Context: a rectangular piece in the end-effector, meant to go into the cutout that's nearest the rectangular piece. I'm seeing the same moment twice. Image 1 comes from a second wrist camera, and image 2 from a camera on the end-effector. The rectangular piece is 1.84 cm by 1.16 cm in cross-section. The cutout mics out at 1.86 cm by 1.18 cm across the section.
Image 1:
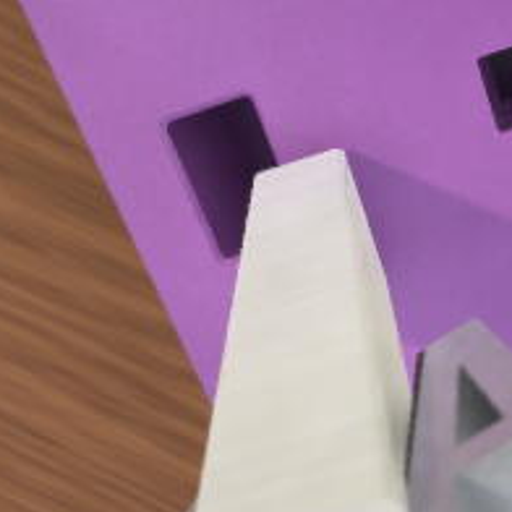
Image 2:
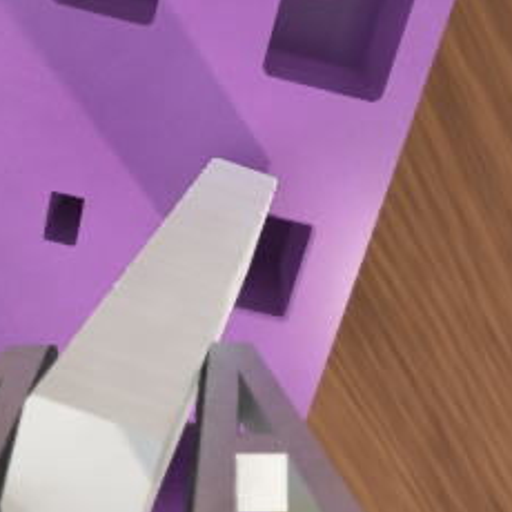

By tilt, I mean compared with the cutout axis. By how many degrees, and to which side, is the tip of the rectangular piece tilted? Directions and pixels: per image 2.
8° to the right

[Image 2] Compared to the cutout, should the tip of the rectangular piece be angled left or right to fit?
Left.

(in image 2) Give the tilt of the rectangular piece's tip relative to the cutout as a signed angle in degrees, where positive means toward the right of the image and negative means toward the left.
+8°

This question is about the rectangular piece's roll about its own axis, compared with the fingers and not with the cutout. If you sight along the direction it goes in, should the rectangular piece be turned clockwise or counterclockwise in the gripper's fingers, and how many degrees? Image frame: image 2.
Counterclockwise, 19 degrees

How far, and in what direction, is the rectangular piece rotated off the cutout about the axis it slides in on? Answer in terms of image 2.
3 degrees clockwise

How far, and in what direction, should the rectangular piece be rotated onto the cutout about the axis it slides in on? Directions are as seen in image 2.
3 degrees counterclockwise

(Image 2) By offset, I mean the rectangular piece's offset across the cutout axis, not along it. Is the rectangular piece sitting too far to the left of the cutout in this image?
Yes

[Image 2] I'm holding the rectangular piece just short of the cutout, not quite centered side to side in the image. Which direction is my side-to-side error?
Leftward.

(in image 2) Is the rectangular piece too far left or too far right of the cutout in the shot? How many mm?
Left, 6 mm

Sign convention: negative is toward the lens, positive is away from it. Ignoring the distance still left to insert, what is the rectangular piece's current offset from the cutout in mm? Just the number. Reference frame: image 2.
-11

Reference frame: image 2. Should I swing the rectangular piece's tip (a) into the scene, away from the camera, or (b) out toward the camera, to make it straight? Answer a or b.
b

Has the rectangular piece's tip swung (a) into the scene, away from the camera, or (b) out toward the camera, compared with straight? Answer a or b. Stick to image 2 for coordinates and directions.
a

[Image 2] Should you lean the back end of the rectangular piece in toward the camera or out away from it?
away
